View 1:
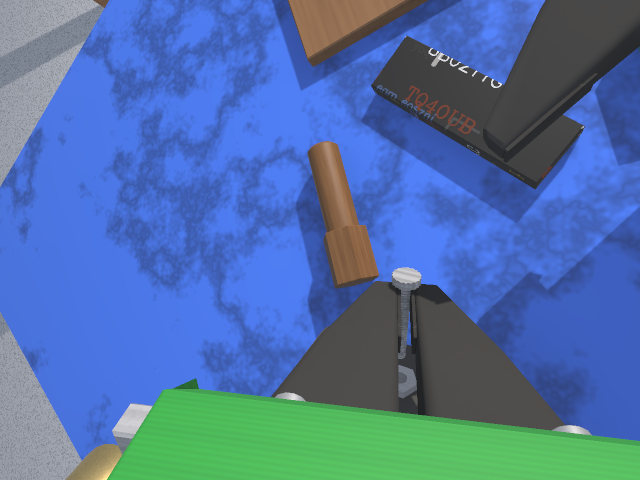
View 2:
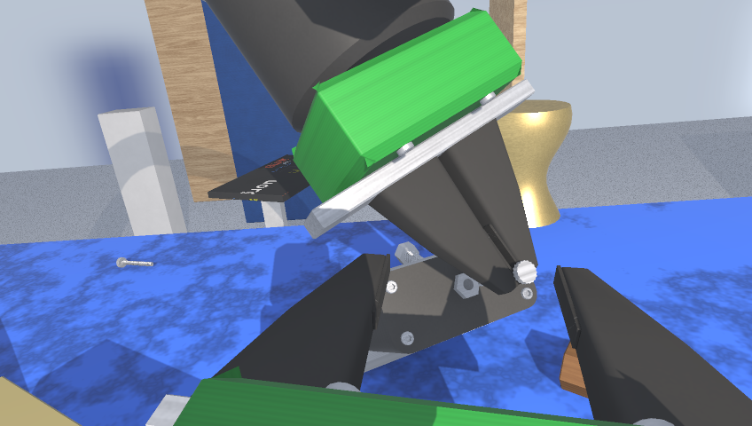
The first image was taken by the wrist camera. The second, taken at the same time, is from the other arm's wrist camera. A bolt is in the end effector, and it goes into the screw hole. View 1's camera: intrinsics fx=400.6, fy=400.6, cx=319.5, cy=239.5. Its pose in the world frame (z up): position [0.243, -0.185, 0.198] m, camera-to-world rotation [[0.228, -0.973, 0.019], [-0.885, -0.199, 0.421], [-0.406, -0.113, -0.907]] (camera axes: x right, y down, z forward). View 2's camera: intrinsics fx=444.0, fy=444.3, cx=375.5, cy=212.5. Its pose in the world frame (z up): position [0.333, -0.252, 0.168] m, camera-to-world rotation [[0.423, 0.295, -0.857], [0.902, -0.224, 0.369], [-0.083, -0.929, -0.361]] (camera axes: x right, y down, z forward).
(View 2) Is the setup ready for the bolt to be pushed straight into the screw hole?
Yes. It's lined up and straight, so guide it straight in.
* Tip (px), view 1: (399, 355)
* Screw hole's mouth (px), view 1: (399, 377)
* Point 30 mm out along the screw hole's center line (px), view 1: (407, 292)
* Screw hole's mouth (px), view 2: (468, 284)
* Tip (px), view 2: (481, 282)
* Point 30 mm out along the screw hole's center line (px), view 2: (515, 273)
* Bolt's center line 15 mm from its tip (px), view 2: (505, 276)
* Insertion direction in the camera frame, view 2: [-0.31, 0.26, 0.91]
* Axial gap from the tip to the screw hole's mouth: 8.2 mm
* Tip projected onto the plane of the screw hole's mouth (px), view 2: (469, 284)
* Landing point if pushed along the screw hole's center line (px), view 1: (398, 376)

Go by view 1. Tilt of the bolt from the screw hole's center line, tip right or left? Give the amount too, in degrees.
Right, 0.1 degrees
